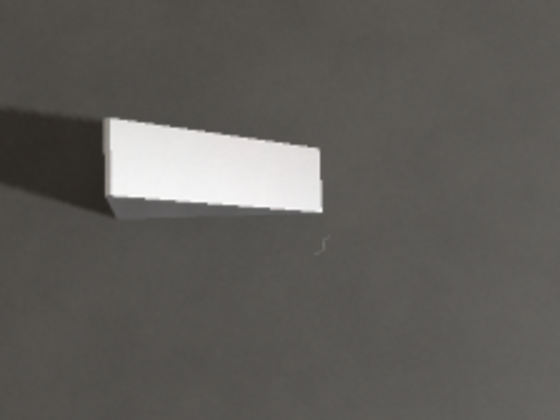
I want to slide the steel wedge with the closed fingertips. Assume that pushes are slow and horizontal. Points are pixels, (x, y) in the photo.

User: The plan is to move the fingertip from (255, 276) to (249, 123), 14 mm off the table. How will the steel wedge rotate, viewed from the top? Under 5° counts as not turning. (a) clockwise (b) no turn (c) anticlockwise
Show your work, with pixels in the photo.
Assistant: In the photo, it goes mostly up.
The center of mass is at (189, 176).
The push's line passes right of the center of mass.
Pushing up, right of the center of mass, turns it counterclockwise.
Answer: c
